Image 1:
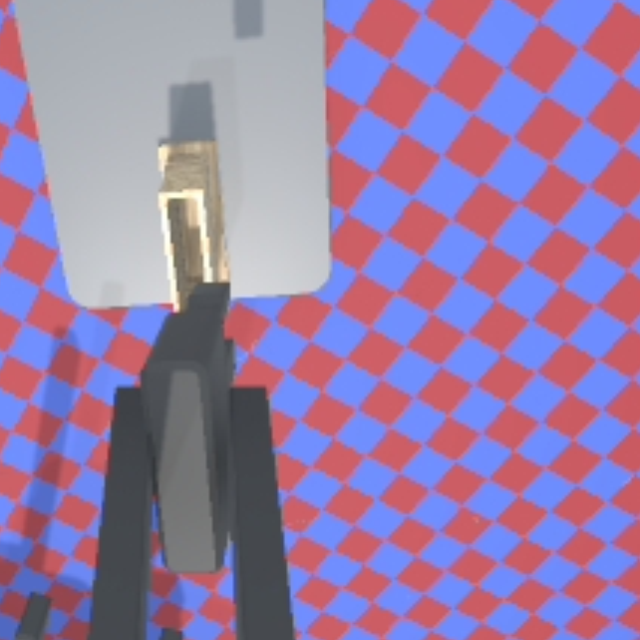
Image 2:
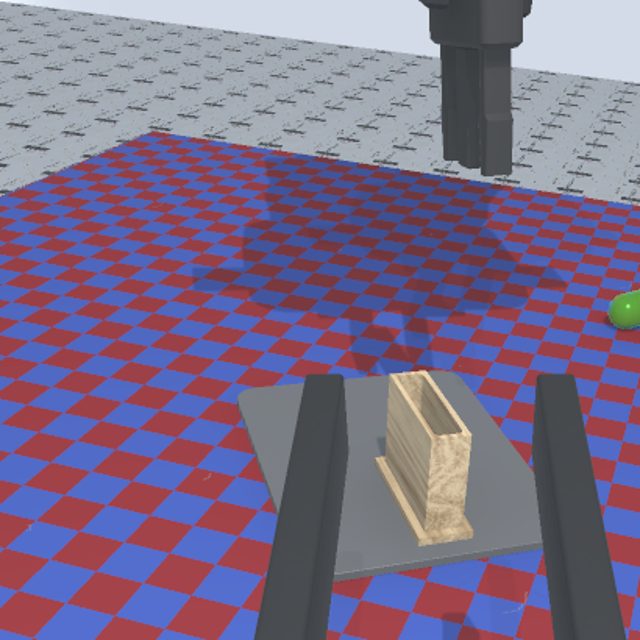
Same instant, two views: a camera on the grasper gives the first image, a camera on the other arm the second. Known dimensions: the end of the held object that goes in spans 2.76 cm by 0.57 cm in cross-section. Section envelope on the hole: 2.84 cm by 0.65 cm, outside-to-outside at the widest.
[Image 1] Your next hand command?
Tilt the held object's tail end 5° to the right and 7° away from the viewer, pivoting on its tip. Move the held object 7.5 mm to the left and 7.3 mm away from the viewer. Then slide it straight in.

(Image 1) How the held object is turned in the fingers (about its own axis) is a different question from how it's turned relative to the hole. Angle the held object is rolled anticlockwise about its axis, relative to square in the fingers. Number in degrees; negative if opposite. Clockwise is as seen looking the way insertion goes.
5
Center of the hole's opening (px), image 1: (188, 261)
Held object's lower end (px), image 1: (218, 352)
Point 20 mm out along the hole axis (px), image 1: (182, 302)
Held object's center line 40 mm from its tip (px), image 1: (187, 460)
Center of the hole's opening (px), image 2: (428, 403)
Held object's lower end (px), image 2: (476, 166)
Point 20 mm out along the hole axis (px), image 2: (434, 321)
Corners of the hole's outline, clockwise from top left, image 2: (396, 375), (422, 373), (464, 432), (435, 435)
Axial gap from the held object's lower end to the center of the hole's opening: 51.7 mm
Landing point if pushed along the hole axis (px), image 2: (456, 387)
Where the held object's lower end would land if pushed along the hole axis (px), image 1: (226, 233)

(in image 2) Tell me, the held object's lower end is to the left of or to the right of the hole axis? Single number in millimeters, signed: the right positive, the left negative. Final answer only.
6.0

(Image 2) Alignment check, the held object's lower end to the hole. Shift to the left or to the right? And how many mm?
Left, 6.0 mm

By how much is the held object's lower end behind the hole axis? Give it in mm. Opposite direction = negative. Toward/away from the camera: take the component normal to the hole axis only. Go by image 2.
8.5

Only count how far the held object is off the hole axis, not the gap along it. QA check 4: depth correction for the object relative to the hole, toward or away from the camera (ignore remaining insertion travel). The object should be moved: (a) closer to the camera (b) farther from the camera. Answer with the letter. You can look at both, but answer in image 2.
a
